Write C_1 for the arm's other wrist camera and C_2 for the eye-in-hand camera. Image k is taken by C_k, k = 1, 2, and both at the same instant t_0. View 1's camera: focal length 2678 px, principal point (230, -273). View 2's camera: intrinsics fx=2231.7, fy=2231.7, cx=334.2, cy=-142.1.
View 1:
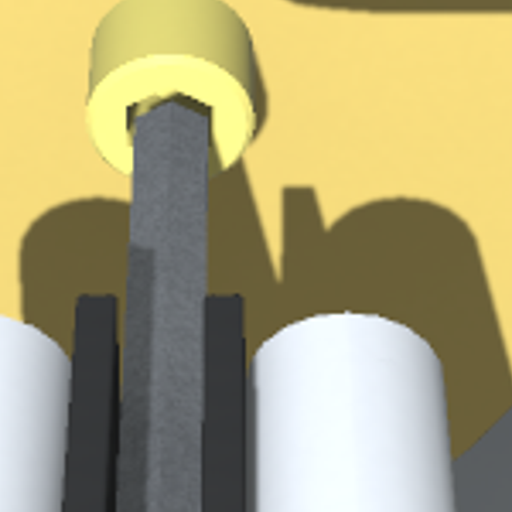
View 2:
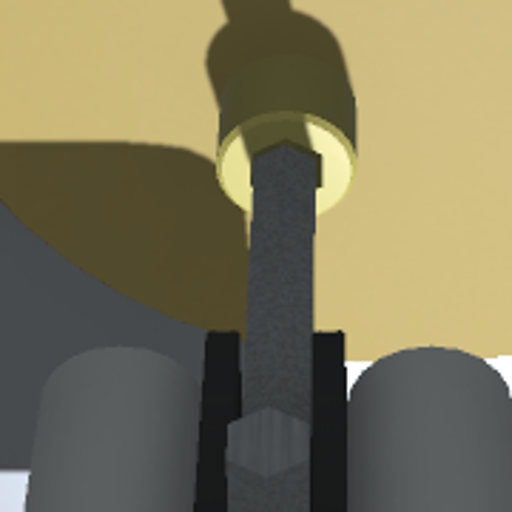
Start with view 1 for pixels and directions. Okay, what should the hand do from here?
It's lined up and straight, so push it straight in.
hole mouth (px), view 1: (170, 126)
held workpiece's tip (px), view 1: (171, 130)
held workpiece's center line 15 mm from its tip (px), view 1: (166, 323)
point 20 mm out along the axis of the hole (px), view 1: (162, 388)
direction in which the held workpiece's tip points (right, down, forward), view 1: [0.00, -0.52, 0.86]
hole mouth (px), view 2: (286, 170)
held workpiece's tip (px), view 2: (285, 169)
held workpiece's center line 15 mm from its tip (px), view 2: (280, 330)
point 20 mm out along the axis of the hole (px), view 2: (280, 393)
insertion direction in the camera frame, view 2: [0.00, -0.53, 0.85]
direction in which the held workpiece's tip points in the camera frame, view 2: [0.00, -0.52, 0.85]
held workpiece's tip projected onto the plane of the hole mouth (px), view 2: (285, 168)
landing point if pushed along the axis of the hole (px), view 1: (171, 129)
